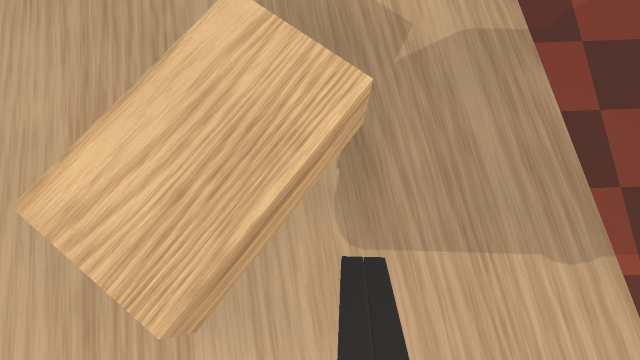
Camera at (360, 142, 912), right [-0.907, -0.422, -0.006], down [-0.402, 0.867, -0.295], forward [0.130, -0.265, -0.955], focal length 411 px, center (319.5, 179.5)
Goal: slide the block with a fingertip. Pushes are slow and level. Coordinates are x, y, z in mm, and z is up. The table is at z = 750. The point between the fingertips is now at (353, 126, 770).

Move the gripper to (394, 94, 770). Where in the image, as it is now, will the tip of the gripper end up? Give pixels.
(292, 142)

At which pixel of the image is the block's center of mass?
(214, 158)

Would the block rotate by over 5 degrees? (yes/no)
yes
